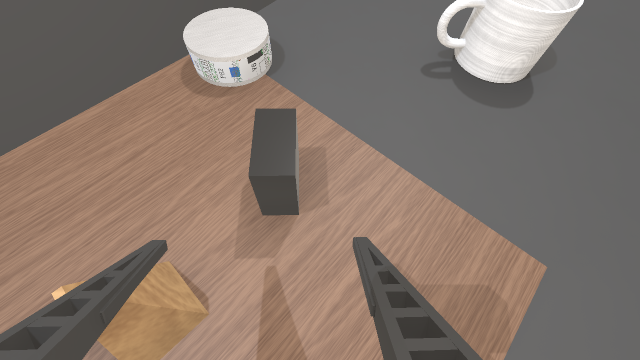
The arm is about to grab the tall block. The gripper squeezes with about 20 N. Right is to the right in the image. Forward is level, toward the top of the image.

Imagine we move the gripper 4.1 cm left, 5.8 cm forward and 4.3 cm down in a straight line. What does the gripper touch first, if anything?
The tall block
